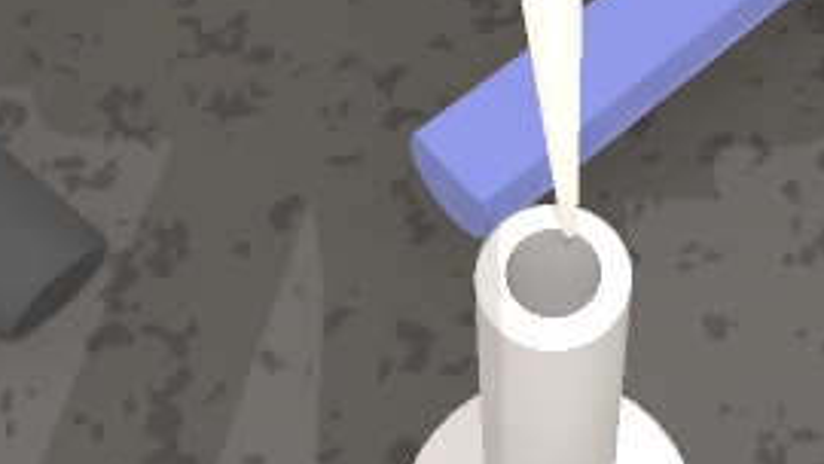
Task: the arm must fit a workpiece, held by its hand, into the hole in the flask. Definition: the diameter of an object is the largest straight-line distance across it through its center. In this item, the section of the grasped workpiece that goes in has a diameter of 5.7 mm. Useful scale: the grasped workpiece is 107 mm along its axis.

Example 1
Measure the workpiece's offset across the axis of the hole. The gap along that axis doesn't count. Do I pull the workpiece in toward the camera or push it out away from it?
Pull it in toward the camera, 3 mm.
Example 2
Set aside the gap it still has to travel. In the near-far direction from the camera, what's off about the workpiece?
It's too far from the camera.
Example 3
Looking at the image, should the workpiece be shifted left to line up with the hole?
Yes
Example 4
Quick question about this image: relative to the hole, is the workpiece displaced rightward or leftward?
It's displaced rightward.
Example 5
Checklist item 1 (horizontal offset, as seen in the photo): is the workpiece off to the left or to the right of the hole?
Right
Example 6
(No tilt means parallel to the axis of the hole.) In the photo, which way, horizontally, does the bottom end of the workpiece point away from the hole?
Right
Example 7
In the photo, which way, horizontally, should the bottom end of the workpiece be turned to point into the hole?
Left
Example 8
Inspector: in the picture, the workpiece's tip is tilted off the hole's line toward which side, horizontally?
Right
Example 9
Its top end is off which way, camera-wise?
Away from the camera.
